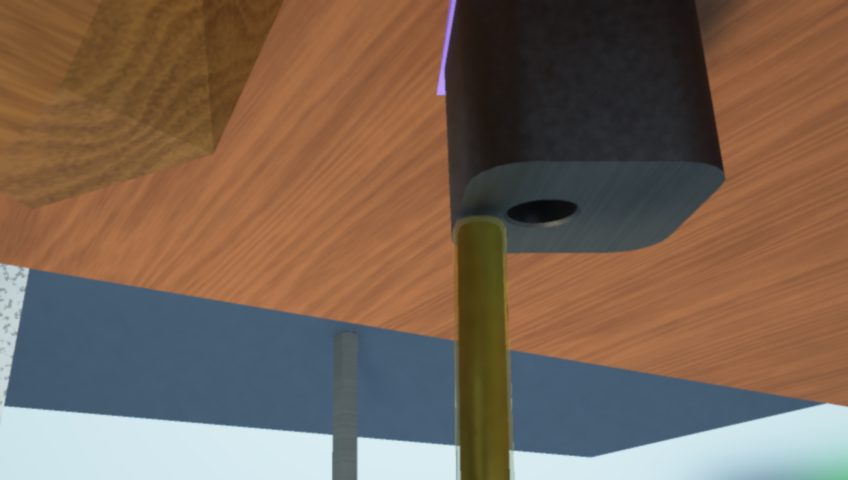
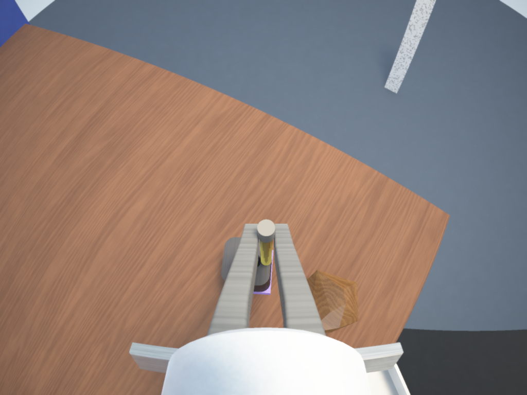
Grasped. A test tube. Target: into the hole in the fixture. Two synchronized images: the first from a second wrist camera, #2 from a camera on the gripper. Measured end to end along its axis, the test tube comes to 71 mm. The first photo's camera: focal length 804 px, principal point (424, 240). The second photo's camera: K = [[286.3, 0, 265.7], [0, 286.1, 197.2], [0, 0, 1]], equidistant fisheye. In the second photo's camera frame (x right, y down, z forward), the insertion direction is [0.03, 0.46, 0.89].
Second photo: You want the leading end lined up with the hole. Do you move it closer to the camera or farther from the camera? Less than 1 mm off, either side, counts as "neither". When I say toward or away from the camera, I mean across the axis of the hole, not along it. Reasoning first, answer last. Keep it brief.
The second photo: leading end at (266, 260), hole at (253, 260)
The first photo: leading end at (479, 224), hole at (542, 214)
Let g be the gap along the axis, d the offset away from the second photo's camera, and s the offset to the right in the second photo
s ≈ 9.9 mm
In the second photo it looks -2.5 mm out along the axis: 0.27 g + 0.96 d - 0.08 s = -2.5
In the first photo it looks 0.7 mm out along the axis: 0.93 g + 0.36 d + 0.01 s = 0.7
Solving: g = 1.5 mm, d = -2.2 mm
Final answer: Farther
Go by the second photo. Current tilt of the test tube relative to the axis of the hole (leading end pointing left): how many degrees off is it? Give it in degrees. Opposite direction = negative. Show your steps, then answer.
Leading end at (266, 260)
50 mm back along its center line: (266, 240)
If it were straight, that would be at (263, 240)
The difference has a component of 2.4 px right
At about 1.6 px/mm, that's 2.4 / 1.6 = 1.5 mm
Its rear end leans asin(1.5 / 50) = 2° that way, so its leading end points left
Final answer: 2
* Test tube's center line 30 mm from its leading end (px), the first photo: (483, 414)
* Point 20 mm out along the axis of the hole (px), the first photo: (552, 336)
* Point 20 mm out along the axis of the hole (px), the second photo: (251, 253)
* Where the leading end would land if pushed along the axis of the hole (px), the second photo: (266, 261)
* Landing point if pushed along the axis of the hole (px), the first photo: (479, 215)
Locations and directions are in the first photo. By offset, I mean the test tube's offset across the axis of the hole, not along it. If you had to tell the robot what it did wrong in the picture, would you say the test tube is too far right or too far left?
I'd say it's too far left.
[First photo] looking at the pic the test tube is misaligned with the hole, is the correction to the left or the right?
to the right
